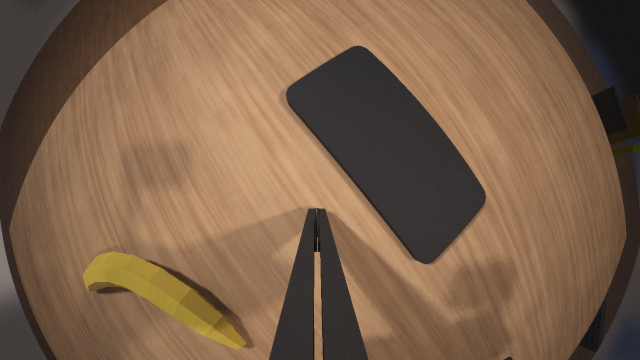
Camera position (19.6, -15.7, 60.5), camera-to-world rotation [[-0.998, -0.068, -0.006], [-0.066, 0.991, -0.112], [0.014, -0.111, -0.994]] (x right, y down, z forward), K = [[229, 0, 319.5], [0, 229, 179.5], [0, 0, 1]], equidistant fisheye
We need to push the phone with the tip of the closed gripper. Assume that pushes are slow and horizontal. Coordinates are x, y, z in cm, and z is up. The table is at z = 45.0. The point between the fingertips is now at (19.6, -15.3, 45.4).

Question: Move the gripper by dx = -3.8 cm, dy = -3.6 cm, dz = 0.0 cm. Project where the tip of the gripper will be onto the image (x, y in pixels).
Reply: (375, 162)

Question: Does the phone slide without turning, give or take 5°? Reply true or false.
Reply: true

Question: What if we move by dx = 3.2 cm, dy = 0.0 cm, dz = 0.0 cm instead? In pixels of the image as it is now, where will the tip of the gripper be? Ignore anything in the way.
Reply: (268, 208)

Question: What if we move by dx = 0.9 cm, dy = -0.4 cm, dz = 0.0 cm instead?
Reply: (303, 204)
